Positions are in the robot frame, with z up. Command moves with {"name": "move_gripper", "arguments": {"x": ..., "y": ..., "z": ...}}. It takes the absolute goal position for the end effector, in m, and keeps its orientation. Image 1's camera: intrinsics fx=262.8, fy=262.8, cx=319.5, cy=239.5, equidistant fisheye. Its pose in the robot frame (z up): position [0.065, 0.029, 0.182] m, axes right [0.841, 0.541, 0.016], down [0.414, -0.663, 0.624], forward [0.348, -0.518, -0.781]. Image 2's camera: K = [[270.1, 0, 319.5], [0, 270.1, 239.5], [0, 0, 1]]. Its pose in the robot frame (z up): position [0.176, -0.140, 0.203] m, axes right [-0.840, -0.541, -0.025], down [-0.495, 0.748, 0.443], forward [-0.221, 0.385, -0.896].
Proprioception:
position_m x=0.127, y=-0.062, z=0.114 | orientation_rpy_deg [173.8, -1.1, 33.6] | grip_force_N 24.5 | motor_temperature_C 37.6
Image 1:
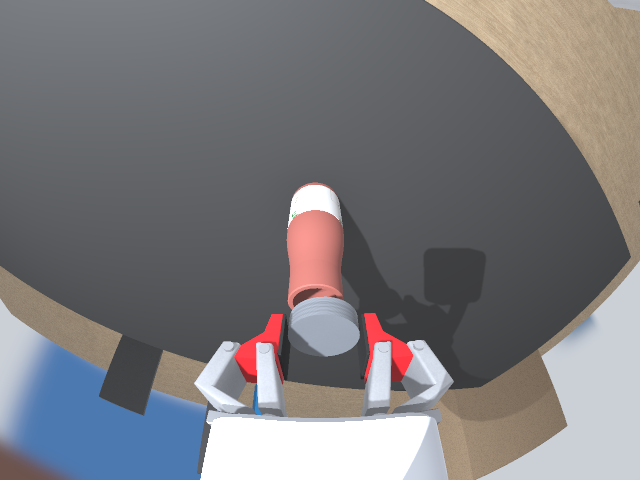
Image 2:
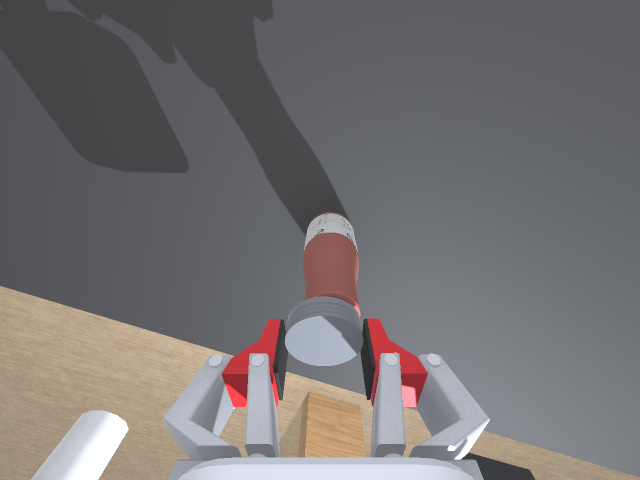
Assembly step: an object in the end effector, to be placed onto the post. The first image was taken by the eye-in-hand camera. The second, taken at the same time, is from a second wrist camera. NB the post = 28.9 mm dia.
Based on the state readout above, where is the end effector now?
x=0.127, y=-0.062, z=0.114
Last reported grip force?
24.5 N
